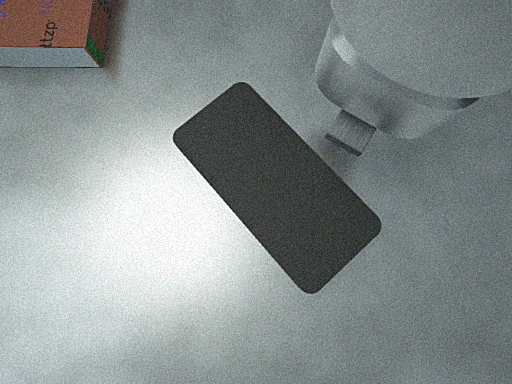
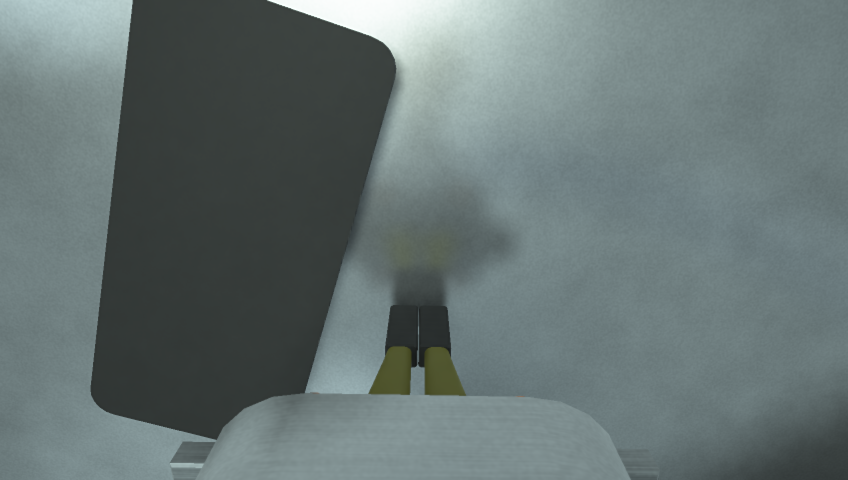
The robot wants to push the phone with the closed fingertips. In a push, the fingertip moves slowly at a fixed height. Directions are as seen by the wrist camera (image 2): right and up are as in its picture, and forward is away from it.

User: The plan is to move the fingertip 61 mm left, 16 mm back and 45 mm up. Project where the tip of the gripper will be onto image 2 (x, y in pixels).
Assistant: (196, 160)

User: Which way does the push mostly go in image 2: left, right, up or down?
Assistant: left

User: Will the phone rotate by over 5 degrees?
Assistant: Yes.
